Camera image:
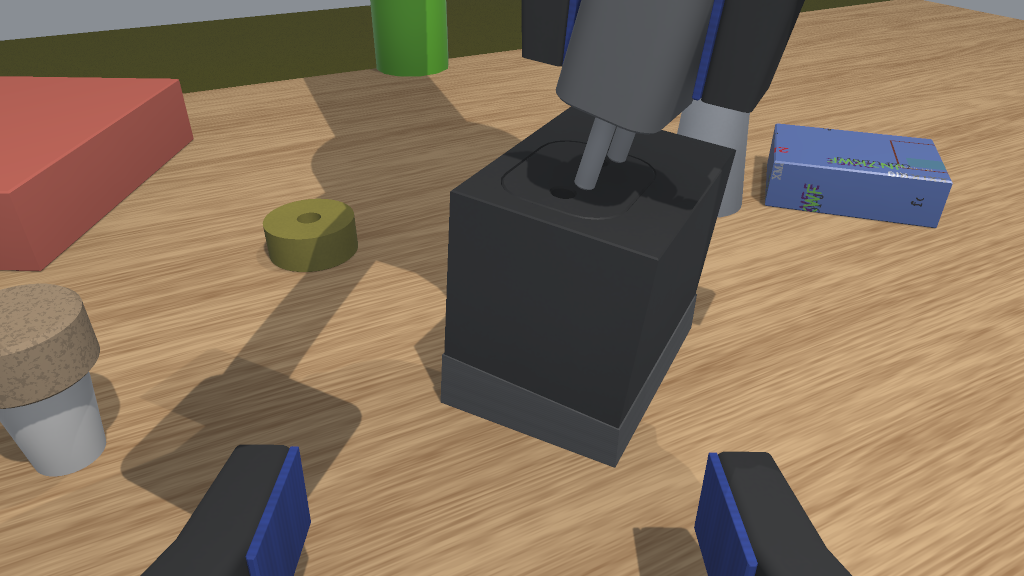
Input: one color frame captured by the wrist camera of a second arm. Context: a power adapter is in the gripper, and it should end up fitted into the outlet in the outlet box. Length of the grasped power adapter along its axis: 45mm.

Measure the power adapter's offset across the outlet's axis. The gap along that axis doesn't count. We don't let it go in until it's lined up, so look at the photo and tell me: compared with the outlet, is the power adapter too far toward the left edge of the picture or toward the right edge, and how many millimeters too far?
Toward the right edge, 4.1 mm
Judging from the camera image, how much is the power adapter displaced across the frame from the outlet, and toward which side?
4.1 mm toward the right
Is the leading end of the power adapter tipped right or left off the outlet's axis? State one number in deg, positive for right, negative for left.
-9
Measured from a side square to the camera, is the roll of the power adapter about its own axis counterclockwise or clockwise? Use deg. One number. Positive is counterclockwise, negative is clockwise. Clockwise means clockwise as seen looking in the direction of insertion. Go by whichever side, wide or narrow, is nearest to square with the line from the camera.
-14
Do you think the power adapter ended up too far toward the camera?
Yes
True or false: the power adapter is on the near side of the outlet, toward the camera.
True
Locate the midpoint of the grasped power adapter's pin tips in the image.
(600, 171)
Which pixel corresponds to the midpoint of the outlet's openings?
(581, 176)
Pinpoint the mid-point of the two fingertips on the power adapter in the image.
(643, 71)
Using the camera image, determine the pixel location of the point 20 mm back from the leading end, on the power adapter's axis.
(631, 84)
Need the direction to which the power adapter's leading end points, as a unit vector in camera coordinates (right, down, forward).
[-0.24, 0.78, 0.58]
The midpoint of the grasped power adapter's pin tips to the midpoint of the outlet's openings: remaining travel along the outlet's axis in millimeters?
2.5 mm
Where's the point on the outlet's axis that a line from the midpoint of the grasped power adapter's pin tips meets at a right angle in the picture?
(582, 165)
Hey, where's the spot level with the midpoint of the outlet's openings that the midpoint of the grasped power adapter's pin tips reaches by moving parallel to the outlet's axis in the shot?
(598, 182)
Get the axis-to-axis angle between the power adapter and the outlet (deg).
9
